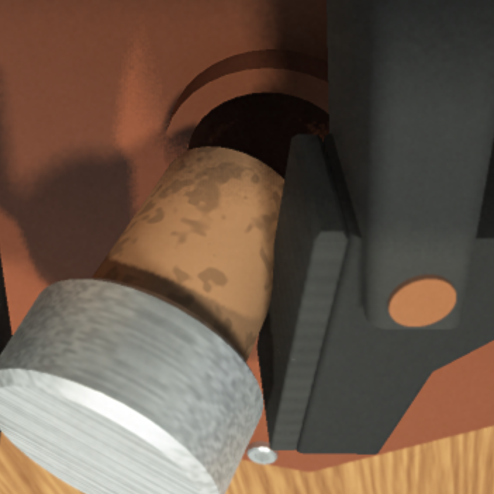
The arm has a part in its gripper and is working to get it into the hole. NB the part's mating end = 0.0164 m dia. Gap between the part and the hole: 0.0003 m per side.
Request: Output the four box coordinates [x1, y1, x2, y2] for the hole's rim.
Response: [187, 92, 351, 222]
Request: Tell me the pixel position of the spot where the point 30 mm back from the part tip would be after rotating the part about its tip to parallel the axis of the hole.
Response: (176, 454)
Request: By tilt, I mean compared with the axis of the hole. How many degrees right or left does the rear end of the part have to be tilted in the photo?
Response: 13° right.
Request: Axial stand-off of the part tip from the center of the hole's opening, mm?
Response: 7 mm
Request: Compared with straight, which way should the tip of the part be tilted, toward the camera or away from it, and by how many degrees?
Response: Away from the camera, 8°
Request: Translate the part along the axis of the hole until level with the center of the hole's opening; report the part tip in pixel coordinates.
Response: (241, 162)
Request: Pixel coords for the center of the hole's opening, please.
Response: (267, 162)
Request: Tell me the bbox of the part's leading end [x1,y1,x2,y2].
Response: [165, 146, 303, 255]
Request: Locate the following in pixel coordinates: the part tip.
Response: (232, 204)
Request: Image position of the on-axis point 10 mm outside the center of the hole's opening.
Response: (254, 228)
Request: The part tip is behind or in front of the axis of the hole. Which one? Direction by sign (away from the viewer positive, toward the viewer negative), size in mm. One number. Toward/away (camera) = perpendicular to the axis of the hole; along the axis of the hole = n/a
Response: 0
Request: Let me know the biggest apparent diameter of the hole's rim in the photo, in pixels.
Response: 163 px
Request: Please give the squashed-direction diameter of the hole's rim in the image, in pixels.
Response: 130 px
